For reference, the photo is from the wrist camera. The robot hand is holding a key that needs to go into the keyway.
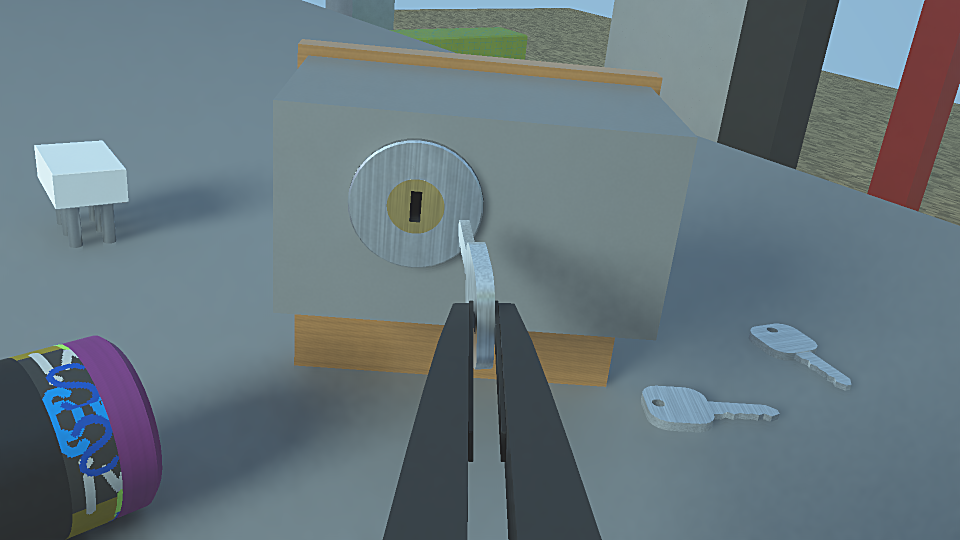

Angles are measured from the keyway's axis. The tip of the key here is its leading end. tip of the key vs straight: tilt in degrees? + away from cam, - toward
-4°
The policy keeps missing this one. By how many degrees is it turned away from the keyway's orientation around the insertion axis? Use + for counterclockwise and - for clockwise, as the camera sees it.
5°
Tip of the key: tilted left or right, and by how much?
Left by 5°
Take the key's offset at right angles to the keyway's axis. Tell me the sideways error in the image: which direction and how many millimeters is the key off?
Right, 10 mm
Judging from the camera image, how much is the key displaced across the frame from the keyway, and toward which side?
10 mm toward the right
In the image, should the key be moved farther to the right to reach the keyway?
No
